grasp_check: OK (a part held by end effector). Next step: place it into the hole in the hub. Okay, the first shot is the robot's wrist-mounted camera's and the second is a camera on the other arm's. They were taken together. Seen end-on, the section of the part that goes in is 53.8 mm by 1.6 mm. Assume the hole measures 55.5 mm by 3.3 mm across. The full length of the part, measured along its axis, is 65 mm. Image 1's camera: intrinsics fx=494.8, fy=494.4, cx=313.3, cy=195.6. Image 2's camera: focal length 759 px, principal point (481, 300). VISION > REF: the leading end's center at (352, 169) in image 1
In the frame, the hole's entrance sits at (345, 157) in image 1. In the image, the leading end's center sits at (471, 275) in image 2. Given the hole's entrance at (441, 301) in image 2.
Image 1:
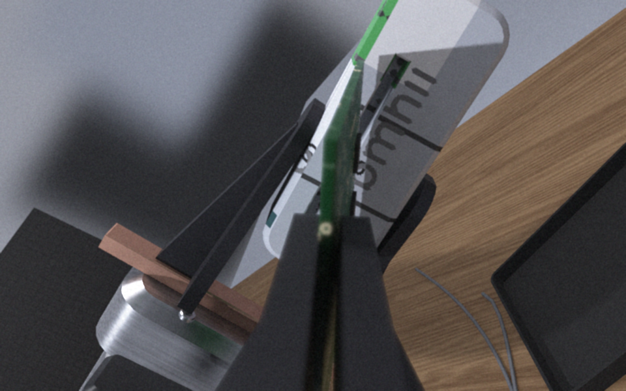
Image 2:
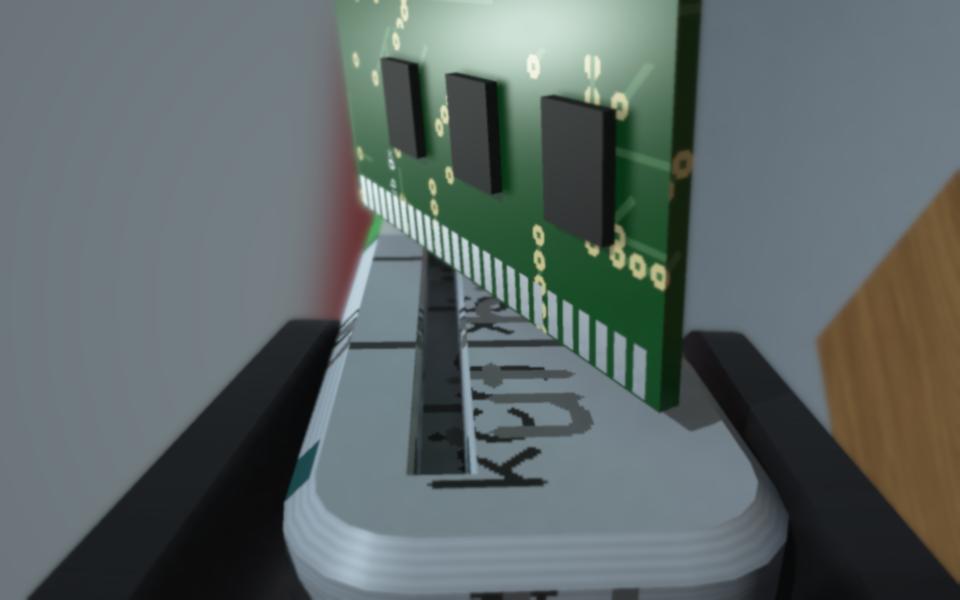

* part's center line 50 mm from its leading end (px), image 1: (331, 275)
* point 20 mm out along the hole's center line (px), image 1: (346, 184)
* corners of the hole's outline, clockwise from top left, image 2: (428, 222), (454, 222), (469, 469), (414, 470)
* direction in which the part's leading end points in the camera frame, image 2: [0.06, 0.90, 0.42]
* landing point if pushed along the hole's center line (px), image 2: (471, 306)
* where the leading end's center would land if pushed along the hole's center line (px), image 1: (352, 165)
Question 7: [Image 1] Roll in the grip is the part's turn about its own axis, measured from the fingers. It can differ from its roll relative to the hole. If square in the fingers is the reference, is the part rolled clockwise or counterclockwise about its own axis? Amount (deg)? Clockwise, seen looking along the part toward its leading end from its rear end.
clockwise, 1°
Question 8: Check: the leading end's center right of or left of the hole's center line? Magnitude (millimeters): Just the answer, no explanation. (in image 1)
right, 2 mm
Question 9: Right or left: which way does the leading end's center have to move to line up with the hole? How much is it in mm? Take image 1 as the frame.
left, 2 mm
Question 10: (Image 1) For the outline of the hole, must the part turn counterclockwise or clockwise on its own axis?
clockwise
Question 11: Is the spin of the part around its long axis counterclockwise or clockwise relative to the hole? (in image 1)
counterclockwise
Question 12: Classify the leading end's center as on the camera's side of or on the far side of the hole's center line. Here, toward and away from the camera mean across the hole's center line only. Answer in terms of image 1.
far side
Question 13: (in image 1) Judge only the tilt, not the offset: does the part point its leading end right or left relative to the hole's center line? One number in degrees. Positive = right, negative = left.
5
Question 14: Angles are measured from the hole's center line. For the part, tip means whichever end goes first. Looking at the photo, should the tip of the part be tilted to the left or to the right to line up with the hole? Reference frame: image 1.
To the left.
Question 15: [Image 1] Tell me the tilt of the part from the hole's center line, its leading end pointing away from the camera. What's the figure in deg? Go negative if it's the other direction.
-1
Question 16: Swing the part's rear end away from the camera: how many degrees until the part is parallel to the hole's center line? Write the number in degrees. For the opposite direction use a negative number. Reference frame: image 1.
-1
